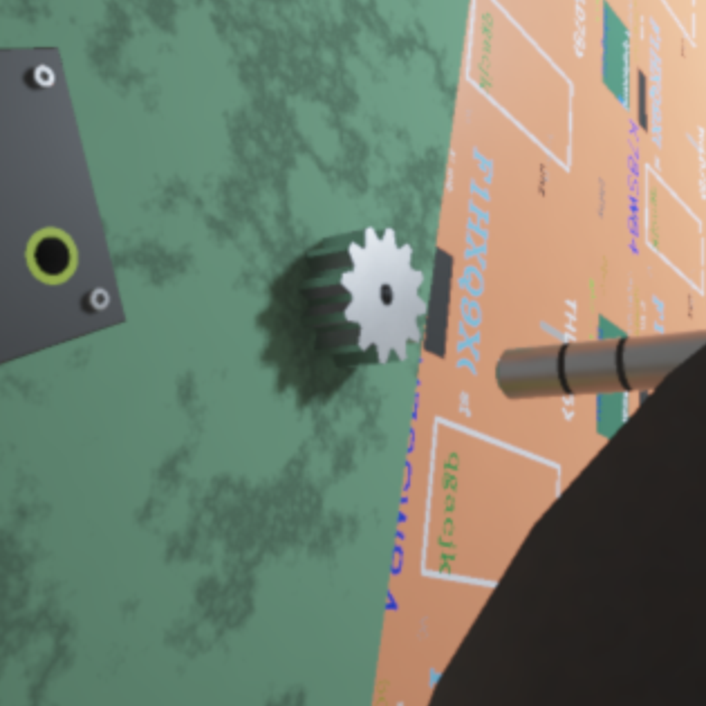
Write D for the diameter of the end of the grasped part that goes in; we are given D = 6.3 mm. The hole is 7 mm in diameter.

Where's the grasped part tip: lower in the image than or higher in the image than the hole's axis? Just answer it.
lower

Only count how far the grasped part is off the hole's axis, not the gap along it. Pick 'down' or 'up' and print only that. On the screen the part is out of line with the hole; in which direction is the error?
down

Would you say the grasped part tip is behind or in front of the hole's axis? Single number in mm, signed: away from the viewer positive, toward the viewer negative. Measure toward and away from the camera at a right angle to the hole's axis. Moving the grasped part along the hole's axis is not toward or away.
-1.8

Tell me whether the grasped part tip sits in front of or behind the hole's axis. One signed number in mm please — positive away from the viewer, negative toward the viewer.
-1.8

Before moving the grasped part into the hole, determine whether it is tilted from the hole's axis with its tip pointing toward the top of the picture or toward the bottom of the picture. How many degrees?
up, 0.7 deg

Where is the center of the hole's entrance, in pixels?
[52, 255]

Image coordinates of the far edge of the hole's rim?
[70, 254]

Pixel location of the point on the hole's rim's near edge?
[33, 257]

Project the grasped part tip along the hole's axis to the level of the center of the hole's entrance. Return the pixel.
[61, 417]

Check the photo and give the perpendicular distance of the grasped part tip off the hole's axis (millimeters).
27.4 mm

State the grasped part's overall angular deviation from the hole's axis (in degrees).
1.6 deg
